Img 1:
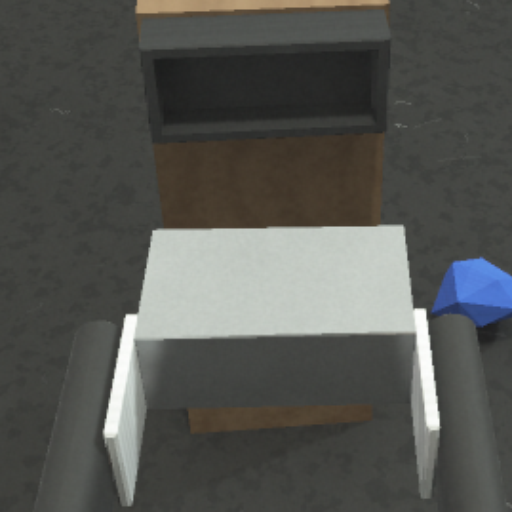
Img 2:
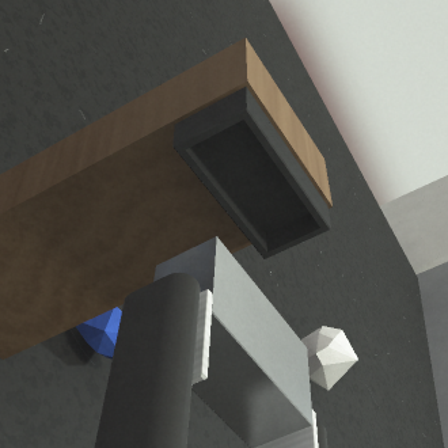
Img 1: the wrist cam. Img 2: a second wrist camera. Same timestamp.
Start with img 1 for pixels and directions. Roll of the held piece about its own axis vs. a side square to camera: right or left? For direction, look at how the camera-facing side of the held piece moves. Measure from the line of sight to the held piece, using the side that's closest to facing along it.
left

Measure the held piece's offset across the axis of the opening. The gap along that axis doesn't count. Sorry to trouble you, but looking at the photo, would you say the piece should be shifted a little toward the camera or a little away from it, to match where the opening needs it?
toward

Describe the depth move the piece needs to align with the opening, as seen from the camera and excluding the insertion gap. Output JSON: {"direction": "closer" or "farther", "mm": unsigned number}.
{"direction": "closer", "mm": 7.1}

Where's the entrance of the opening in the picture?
(268, 93)

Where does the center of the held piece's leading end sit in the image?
(280, 262)

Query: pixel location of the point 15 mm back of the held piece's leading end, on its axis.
(278, 330)

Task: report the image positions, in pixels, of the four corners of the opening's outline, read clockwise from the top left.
(152, 58), (378, 49), (375, 124), (162, 135)

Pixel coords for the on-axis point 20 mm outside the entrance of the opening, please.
(272, 158)

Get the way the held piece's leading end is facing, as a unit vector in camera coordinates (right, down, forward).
[-0.03, -0.62, 0.79]

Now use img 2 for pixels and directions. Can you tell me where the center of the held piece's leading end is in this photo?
(235, 308)

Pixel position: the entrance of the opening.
(256, 191)

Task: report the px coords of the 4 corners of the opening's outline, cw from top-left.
(185, 150), (243, 119), (320, 228), (267, 252)

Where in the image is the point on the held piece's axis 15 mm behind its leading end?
(234, 356)

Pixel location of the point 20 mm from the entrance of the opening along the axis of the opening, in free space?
(259, 240)

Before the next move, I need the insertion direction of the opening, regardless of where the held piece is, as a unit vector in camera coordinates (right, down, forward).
[-0.06, -0.67, 0.74]

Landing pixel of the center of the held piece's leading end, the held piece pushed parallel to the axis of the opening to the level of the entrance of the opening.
(234, 202)

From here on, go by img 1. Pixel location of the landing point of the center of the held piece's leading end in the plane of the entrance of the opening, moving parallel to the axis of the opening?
(270, 123)

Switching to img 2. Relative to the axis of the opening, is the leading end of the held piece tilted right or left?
right
